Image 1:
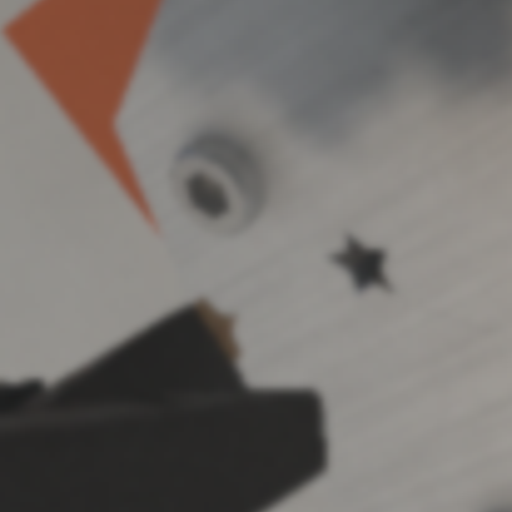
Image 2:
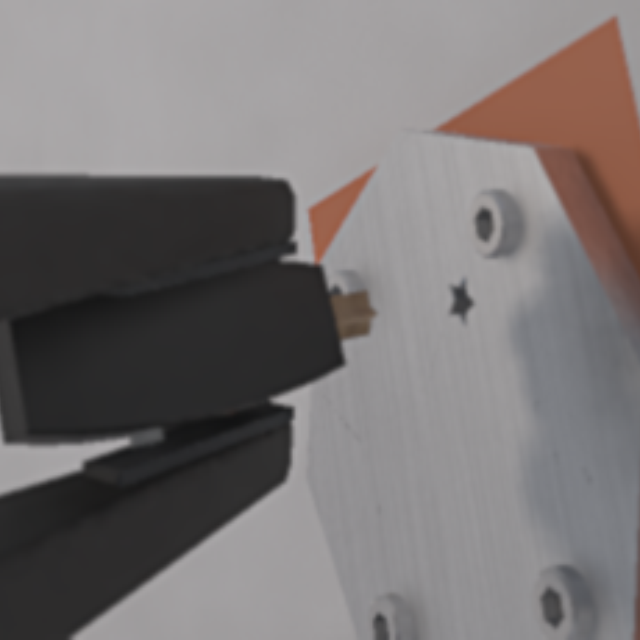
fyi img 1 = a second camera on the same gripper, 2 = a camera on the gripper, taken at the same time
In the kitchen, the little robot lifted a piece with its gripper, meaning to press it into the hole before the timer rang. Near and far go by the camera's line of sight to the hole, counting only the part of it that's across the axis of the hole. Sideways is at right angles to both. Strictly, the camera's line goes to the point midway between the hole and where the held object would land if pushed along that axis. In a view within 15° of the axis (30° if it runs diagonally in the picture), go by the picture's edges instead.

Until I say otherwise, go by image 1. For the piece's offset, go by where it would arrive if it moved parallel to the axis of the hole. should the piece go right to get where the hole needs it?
yes

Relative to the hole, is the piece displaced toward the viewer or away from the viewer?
Toward the viewer

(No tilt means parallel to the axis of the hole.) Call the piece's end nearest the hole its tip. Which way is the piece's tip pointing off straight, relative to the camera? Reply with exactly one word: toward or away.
away
